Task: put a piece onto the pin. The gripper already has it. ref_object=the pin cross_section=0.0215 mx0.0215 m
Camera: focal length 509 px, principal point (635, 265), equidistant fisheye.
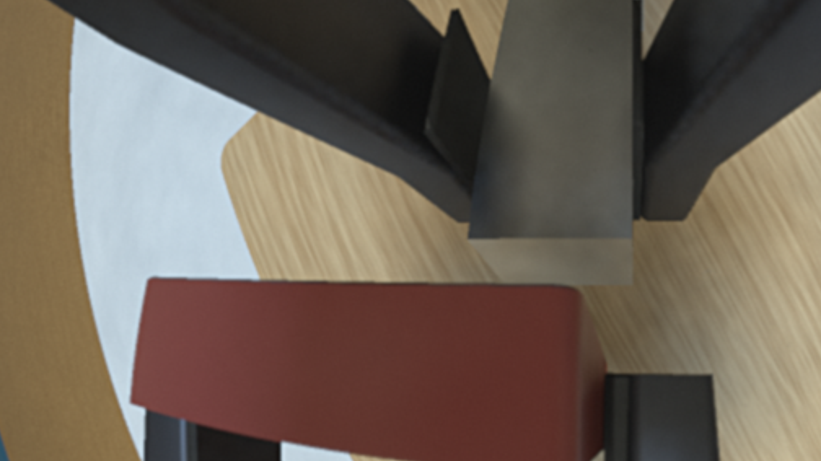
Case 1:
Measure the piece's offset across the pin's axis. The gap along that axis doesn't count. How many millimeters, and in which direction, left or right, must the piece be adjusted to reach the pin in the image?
18.3 mm, right
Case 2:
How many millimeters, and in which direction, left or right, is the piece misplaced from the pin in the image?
18.3 mm, left
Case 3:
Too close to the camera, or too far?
Too close.
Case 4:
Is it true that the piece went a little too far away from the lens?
No
